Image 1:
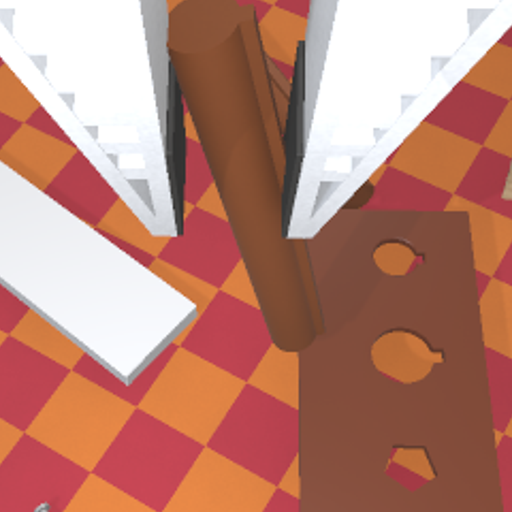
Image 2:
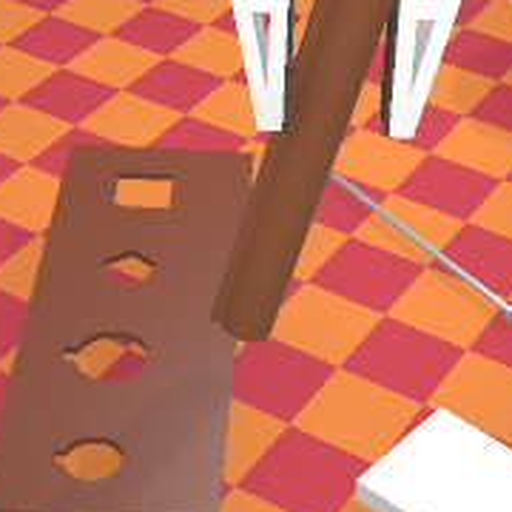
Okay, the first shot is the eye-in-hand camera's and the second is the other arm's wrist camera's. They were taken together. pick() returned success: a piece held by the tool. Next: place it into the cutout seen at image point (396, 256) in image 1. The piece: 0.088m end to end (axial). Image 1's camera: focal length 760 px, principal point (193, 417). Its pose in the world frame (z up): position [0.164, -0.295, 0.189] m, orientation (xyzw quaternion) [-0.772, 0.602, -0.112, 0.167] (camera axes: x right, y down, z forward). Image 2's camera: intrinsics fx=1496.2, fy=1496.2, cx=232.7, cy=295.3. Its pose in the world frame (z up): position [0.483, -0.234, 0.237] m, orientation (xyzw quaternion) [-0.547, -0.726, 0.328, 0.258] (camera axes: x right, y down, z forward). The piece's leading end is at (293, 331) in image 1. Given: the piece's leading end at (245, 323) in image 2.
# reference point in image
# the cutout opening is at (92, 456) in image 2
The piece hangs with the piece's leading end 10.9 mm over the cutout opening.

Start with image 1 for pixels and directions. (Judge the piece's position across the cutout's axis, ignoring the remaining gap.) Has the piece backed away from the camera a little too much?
No

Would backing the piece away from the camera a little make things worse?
No

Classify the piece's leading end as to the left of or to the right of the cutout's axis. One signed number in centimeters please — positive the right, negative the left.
-1.94

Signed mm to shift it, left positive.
-19.4 mm

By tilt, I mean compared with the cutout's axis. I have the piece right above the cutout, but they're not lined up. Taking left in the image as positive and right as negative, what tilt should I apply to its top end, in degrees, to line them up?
-13°

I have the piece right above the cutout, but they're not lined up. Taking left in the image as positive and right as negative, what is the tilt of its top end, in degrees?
13°

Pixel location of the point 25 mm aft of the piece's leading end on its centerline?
(276, 274)

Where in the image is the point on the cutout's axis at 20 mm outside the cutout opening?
(413, 207)

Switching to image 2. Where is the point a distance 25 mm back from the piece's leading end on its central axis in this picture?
(277, 233)

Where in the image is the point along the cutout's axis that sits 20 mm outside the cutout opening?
(87, 384)

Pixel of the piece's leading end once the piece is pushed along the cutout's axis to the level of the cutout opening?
(244, 361)

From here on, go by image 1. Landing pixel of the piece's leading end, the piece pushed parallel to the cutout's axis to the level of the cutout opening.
(289, 352)
